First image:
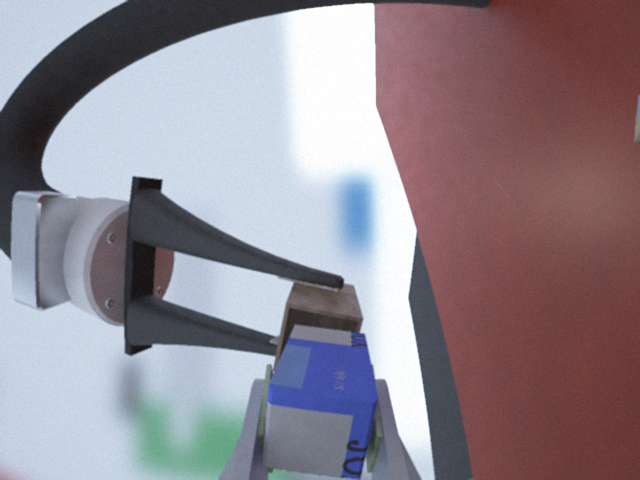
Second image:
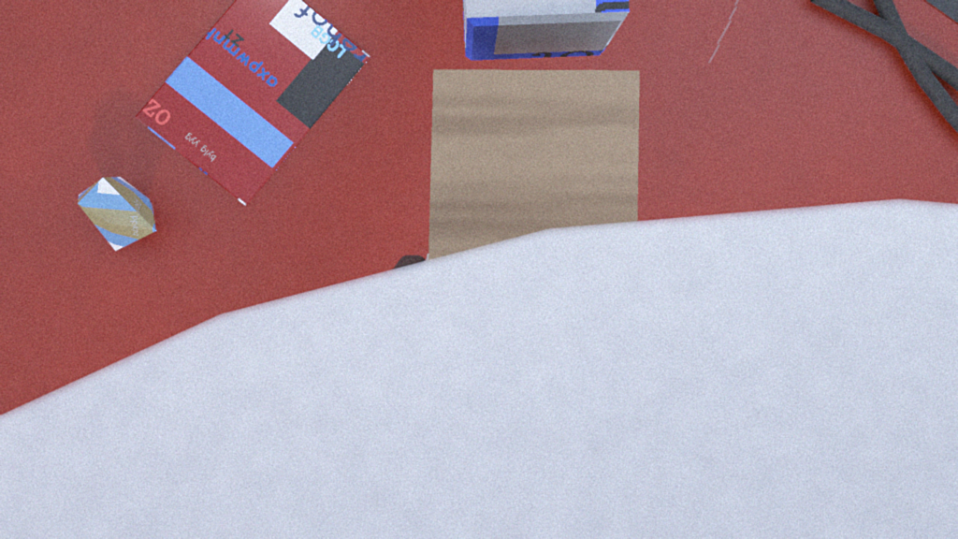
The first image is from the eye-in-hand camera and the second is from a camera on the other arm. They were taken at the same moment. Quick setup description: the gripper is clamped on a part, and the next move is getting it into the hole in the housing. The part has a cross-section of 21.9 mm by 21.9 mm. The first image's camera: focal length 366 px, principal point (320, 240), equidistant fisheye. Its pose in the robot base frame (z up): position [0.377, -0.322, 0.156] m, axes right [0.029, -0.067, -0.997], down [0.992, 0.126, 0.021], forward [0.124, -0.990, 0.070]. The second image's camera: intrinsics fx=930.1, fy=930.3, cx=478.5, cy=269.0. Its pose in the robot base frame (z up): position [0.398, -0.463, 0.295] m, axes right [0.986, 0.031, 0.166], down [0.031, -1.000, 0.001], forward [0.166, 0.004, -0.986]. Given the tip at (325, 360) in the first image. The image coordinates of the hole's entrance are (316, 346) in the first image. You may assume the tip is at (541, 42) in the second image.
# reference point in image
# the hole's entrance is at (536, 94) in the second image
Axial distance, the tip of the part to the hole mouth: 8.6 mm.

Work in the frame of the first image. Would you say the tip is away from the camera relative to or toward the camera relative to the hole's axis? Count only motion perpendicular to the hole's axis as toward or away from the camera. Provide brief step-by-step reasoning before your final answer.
The first image: tip at (325, 360), hole at (316, 346)
The second image: tip at (541, 42), hole at (536, 94)
Let g be the gap along the axis, d the offset away from the first image's camera, and s the offset to the right in the first image
s ≈ 3.1 mm
In the first image it looks 4.3 mm out along the axis: 0.4 g + 0.91 d - 0.03 s = 4.3
In the second image it looks 7.6 mm out along the axis: 0.97 g - 0.04 d - 0.23 s = 7.6
Solving: g = 8.6 mm, d = 1.0 mm
Answer: Away
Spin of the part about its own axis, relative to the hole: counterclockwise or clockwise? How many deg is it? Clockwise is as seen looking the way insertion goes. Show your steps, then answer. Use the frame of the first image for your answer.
Across its tip, its midline runs from (294, 356) to (356, 364)
Matched to the hole, that would run from (295, 353) to (356, 366)
So it's rolled about 5° counterclockwise
Answer: Counterclockwise, 5°
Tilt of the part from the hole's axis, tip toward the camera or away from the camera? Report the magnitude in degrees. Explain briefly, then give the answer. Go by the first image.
Tip at (325, 360)
30 mm back along its center line: (320, 405)
If it were straight, that would be at (325, 412)
The difference has a component of 7.1 px toward the camera
At about 3.31 px/mm, that's 7.1 / 3.31 = 2.1 mm
Its tail end leans asin(2.1 / 30) = 4° that way, so its tip points away from the camera
Answer: Away, 4°
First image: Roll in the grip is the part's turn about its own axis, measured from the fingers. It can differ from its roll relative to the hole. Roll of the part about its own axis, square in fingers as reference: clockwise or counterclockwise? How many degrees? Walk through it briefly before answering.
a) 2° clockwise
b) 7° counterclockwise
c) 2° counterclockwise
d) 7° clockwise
Across its tip, its midline runs from (294, 356) to (356, 364)
Square in the fingers, that would run from (294, 359) to (357, 360)
So it's rolled about 7° clockwise
Answer: d
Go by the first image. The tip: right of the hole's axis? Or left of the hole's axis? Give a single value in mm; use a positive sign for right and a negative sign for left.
+3.1
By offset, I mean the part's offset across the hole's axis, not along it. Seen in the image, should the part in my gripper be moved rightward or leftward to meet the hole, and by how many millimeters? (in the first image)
Leftward, 3.1 mm
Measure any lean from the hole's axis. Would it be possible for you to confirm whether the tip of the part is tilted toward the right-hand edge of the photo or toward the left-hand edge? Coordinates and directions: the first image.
It is tilted toward the right-hand edge.
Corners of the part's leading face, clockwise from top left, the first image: (297, 326), (361, 334), (352, 391), (291, 383)
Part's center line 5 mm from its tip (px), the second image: (539, 7)
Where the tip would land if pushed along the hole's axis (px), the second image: (540, 100)
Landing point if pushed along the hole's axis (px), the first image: (325, 349)
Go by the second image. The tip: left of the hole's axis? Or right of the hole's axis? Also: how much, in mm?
Right, 0.5 mm
